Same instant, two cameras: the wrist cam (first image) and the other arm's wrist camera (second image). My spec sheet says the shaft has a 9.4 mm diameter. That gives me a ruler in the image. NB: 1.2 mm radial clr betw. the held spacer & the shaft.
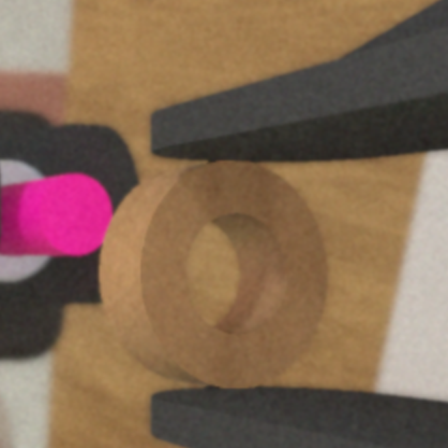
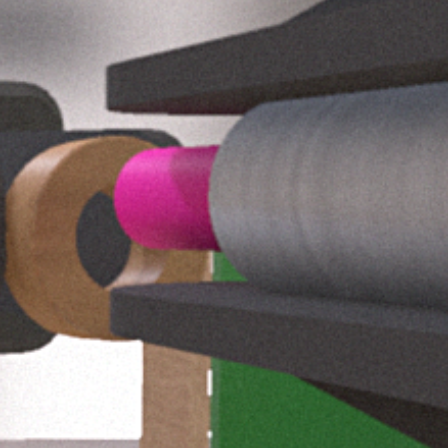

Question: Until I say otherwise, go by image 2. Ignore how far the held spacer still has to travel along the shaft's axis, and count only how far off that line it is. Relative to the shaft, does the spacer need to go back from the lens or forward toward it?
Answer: Forward toward the lens, 7.0 mm.
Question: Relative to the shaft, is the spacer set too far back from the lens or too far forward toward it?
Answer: Too far back from the lens, 7.0 mm.
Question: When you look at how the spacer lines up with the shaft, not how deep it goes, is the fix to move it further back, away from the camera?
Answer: No
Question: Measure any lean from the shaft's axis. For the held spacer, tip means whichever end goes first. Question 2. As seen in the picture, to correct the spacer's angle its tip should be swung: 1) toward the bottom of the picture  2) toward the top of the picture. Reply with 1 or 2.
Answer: 1
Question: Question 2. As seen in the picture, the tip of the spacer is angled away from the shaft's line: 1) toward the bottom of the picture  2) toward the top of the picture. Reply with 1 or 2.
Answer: 2
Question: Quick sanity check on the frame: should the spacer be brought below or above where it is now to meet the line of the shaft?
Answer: Above
